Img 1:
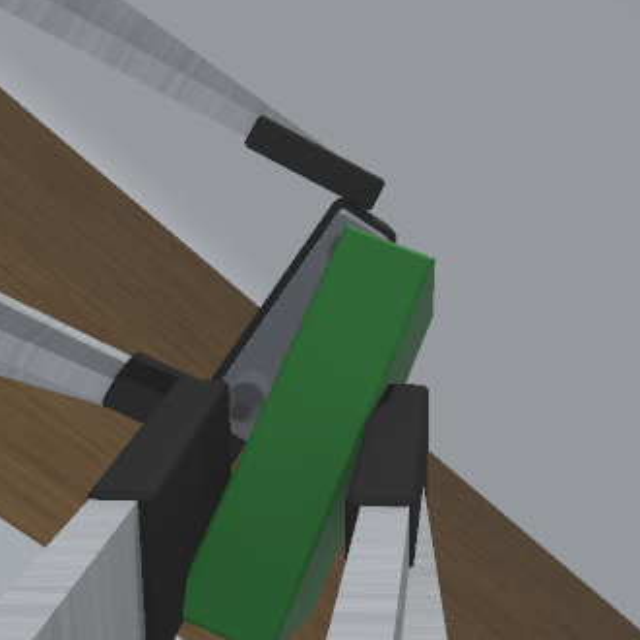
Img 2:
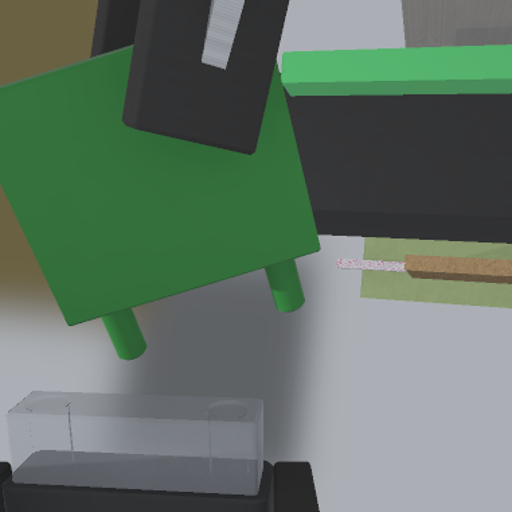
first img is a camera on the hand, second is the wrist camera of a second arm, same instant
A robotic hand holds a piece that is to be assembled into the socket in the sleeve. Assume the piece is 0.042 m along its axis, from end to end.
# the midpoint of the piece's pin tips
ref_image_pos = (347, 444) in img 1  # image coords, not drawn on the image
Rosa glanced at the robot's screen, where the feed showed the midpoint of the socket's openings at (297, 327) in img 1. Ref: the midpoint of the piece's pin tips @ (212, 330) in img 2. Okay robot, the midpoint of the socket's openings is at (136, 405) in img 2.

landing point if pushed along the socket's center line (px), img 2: (213, 372)
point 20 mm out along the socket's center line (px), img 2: (127, 265)
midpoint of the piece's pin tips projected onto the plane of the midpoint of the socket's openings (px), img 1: (348, 430)
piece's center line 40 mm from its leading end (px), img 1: (313, 425)
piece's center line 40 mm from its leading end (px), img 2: (120, 68)
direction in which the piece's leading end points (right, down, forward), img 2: [0.26, 0.84, 0.47]
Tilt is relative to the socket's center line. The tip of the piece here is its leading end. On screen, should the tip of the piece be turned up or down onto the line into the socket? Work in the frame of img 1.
up
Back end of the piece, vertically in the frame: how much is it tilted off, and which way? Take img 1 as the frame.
19°, up
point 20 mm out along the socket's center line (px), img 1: (286, 354)
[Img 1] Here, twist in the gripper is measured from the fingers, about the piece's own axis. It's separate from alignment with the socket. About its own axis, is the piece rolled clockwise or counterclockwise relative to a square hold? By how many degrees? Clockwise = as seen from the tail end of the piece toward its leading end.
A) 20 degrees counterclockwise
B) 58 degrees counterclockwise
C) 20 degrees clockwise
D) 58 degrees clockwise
C
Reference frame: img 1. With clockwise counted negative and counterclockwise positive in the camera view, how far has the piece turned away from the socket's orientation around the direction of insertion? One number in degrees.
+12°
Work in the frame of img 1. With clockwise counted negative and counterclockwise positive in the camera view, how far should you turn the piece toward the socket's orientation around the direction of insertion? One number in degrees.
-12°
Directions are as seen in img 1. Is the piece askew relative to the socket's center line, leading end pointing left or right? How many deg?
right, 4 degrees
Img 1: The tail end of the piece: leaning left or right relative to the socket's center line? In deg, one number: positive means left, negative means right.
4
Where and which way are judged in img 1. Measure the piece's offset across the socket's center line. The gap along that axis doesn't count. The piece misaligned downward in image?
Yes
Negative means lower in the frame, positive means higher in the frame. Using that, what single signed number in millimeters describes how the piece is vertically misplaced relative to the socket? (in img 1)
-15 mm
